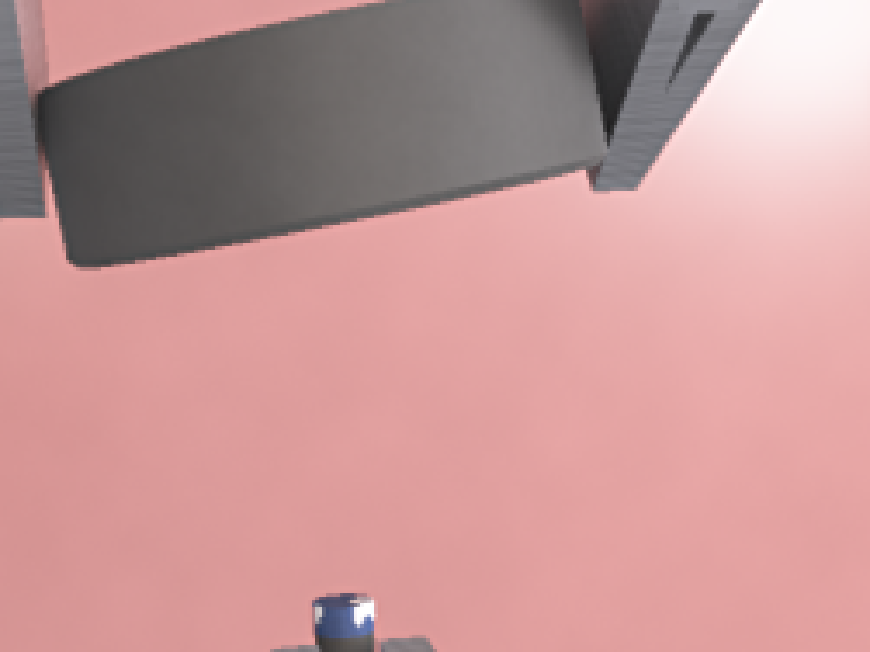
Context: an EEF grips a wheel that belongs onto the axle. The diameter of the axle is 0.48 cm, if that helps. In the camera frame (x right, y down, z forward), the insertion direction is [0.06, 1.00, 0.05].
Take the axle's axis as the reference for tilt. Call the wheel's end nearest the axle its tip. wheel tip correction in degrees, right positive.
-8
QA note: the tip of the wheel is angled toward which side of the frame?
Right
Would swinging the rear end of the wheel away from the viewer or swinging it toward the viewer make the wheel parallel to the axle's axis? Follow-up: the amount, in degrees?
3° away
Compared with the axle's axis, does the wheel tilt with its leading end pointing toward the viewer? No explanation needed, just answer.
No
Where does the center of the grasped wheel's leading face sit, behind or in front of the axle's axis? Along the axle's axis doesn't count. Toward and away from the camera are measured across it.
Behind
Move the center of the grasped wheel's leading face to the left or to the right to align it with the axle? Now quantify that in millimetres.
1.2 mm left
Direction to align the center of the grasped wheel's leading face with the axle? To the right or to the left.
Left
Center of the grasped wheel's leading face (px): (335, 216)
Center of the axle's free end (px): (342, 600)
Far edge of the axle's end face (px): (342, 593)
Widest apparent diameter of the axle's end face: 61 px
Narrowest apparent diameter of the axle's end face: 14 px
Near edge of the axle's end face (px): (342, 608)
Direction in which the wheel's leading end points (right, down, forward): [0.20, 0.98, 0.09]
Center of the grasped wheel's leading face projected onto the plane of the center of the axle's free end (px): (357, 592)
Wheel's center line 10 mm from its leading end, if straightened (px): (328, 90)
